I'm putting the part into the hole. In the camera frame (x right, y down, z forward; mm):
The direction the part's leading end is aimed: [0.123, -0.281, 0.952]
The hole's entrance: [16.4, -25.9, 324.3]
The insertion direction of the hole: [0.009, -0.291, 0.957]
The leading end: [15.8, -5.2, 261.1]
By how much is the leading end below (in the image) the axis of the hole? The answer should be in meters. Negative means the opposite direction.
0.0014

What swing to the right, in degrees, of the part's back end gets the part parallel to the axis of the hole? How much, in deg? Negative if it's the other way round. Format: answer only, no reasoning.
7

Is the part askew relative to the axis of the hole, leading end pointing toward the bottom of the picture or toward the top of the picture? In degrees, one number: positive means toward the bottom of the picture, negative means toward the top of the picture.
0
